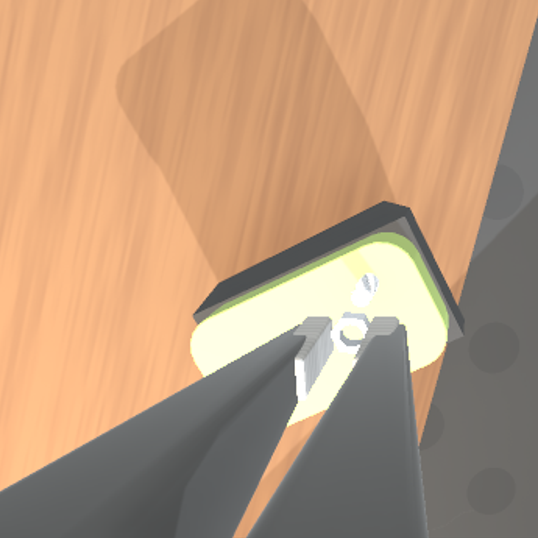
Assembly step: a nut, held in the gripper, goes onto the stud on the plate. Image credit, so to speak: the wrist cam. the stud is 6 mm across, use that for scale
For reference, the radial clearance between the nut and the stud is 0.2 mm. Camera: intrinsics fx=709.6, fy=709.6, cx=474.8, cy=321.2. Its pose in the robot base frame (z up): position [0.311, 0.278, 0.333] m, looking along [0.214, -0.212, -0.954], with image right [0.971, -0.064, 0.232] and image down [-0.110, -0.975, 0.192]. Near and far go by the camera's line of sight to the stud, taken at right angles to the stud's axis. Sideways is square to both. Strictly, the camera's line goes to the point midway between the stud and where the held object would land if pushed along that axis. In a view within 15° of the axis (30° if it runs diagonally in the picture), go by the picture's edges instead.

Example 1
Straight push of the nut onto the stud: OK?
Not yet. Move the nut 0.24 cm left and 0.36 cm to the near side. Then guide it straight on.
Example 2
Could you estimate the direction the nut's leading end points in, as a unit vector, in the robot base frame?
[0.23, 0.13, -0.96]
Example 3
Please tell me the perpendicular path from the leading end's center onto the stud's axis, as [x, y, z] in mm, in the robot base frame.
[-0.2, 4.3, 0.4]
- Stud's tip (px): (361,297)
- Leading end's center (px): (354,329)
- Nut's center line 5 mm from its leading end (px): (351,335)
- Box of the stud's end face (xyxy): [350, 287, 371, 307]
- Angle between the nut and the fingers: 3 degrees
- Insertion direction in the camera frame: [0.00, -0.30, 0.95]
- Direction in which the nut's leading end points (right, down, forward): [-0.01, -0.34, 0.94]
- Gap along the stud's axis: 1.57 cm
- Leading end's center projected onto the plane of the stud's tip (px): (363,312)
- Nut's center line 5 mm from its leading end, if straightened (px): (351,335)
